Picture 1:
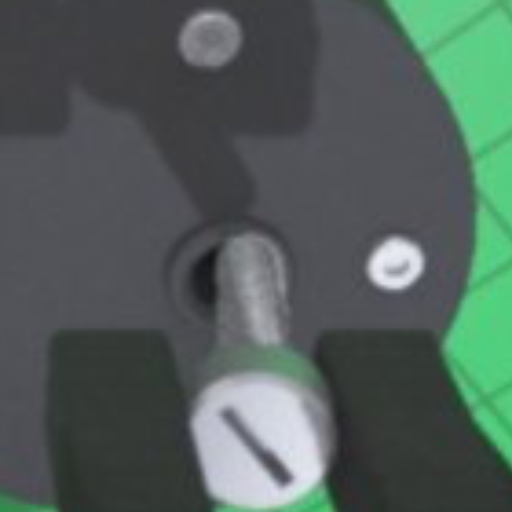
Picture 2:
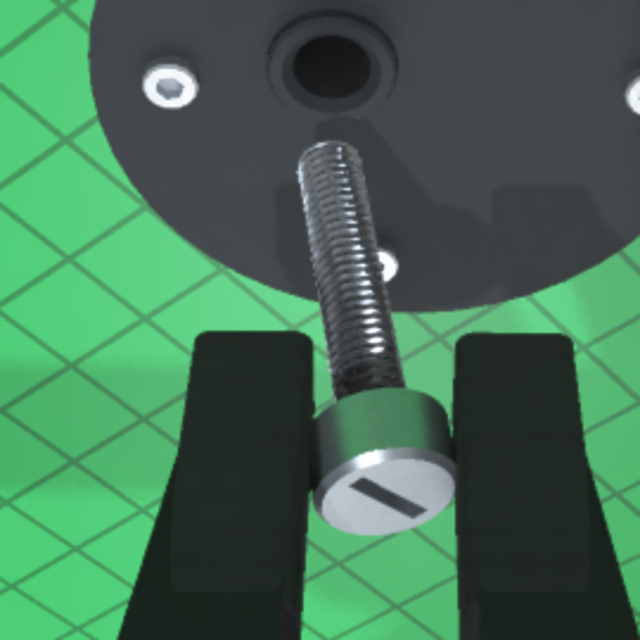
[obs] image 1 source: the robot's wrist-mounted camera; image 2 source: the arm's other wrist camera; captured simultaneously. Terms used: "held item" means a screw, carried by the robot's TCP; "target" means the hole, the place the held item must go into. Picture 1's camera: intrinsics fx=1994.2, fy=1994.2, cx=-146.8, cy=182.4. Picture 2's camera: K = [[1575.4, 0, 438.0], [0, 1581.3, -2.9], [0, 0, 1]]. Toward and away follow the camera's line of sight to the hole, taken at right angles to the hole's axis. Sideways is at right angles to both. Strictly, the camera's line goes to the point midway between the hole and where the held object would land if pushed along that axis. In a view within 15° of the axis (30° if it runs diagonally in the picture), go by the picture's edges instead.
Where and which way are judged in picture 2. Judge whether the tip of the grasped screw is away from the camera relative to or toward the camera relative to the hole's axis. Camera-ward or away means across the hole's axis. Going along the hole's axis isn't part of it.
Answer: away
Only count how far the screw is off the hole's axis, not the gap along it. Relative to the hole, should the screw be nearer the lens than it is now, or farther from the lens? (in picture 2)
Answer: Nearer
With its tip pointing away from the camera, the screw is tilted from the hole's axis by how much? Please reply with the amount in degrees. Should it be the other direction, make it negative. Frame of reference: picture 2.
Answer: -6.5
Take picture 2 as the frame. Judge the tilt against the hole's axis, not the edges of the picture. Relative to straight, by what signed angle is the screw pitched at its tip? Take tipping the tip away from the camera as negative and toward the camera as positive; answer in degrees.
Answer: +6.5°
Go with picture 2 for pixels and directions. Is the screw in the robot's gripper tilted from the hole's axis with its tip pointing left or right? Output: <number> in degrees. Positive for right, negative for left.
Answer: -10.0
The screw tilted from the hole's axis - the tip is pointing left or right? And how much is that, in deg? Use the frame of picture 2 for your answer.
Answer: left, 10.0°
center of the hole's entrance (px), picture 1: [231, 282]
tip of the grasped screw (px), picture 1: [249, 264]
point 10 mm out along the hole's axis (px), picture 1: [250, 339]
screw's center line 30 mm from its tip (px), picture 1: [256, 415]
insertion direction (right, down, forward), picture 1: [0.00, -0.46, 0.89]
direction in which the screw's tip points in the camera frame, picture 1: [0.17, -0.34, 0.92]
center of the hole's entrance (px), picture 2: [331, 73]
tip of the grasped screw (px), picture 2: [328, 160]
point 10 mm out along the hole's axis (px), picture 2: [327, 141]
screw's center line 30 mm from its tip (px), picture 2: [378, 440]
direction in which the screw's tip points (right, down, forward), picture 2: [-0.18, -0.65, 0.74]
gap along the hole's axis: 0.6 cm
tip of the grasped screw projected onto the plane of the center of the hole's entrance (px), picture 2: [331, 119]
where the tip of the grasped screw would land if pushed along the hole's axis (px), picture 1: [237, 231]
